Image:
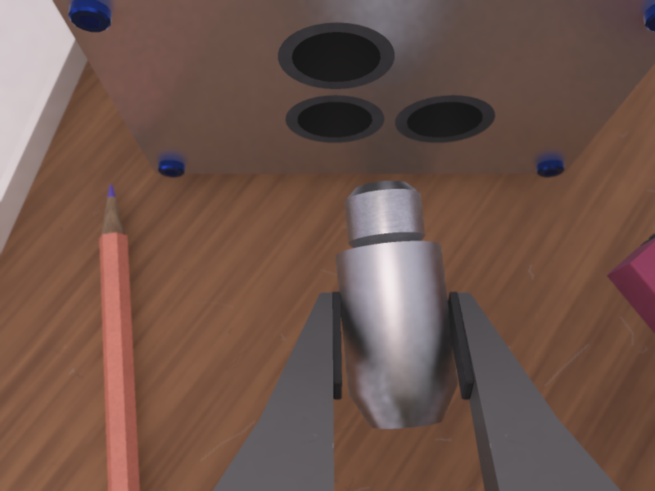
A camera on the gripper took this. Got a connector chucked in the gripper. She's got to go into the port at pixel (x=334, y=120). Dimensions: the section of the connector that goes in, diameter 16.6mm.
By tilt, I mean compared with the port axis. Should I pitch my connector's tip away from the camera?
Yes.
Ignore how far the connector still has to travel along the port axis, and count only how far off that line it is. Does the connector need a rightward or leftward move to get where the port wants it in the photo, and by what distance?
Leftward, 10.0 mm
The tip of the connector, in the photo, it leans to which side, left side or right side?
left
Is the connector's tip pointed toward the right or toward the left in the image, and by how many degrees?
Toward the left, 5°
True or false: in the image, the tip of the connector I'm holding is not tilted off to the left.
False
